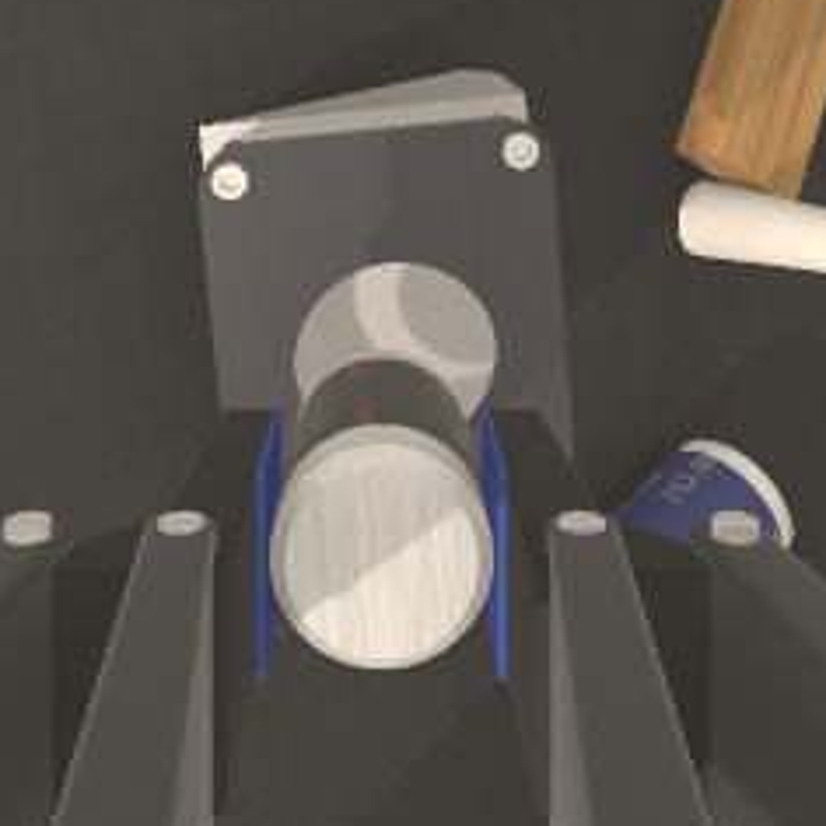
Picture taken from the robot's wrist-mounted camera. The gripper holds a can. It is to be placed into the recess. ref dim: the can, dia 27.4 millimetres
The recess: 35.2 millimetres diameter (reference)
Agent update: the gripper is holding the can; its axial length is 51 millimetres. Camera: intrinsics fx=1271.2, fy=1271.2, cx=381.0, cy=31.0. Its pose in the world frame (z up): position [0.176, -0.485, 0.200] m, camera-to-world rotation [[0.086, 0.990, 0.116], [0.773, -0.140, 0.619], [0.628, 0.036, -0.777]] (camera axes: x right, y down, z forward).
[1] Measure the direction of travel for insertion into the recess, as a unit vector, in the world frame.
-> [0.00, 0.56, -0.83]
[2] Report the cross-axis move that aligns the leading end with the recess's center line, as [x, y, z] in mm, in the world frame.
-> [-5.6, 3.7, 2.5]
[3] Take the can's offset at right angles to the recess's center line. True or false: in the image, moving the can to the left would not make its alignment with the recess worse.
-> False
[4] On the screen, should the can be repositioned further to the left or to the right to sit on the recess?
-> It should be repositioned further to the right.
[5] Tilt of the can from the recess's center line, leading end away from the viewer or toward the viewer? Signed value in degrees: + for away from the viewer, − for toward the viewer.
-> 7
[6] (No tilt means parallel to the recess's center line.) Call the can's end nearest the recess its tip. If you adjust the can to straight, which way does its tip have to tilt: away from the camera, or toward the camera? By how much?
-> Toward the camera, 7 degrees
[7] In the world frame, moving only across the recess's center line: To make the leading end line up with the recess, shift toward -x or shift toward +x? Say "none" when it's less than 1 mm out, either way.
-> -x
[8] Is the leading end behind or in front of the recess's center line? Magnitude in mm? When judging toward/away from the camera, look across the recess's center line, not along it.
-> Behind, 4.9 mm
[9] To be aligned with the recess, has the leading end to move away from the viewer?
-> No
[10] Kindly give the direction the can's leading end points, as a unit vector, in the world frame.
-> [0.12, 0.62, -0.78]
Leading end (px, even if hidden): (381, 431)
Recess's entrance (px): (397, 362)
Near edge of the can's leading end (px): (365, 360)
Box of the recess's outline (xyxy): [294, 262, 498, 461]
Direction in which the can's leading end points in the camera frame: [0.00, 0.00, 1.00]
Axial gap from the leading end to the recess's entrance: 14.0 mm
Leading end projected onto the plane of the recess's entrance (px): (374, 397)
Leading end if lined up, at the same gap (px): (406, 395)
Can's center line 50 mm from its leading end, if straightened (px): (417, 604)
